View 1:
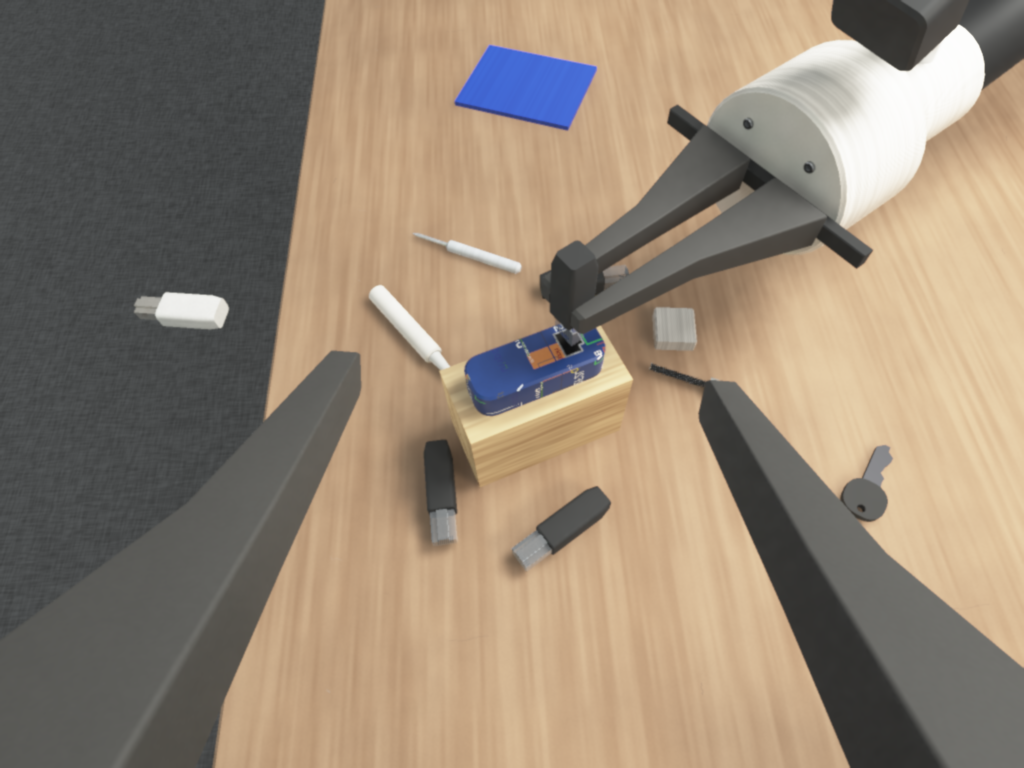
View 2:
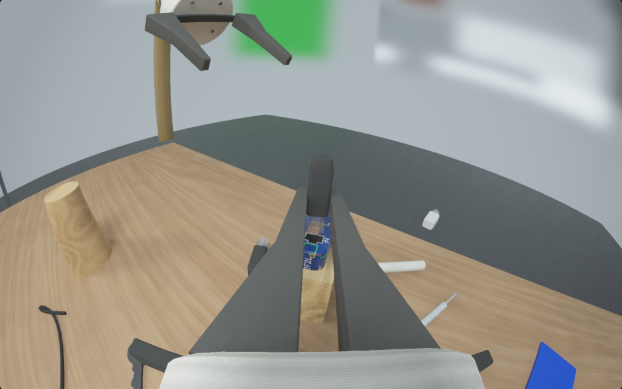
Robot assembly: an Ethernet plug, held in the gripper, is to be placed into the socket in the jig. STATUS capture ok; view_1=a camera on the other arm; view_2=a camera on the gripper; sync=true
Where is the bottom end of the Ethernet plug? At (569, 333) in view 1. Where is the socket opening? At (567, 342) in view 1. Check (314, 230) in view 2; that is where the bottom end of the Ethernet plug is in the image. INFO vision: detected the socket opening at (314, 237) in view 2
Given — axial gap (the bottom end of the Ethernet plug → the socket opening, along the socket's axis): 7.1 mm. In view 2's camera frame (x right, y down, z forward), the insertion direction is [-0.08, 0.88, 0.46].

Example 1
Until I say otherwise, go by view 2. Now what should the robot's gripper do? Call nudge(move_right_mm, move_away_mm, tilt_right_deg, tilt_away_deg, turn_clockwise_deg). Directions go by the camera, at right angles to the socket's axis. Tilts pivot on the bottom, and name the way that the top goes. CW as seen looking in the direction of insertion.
nudge(0.0, 0.2, 0, 0, 13)
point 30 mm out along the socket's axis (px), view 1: (571, 301)
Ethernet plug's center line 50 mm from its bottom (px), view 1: (575, 257)
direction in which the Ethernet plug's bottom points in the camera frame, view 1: [0.03, 0.49, 0.87]
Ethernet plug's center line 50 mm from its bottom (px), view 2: (322, 159)
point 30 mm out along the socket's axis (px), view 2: (318, 200)
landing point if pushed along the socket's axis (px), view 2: (313, 238)
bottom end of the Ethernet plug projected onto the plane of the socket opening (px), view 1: (568, 342)
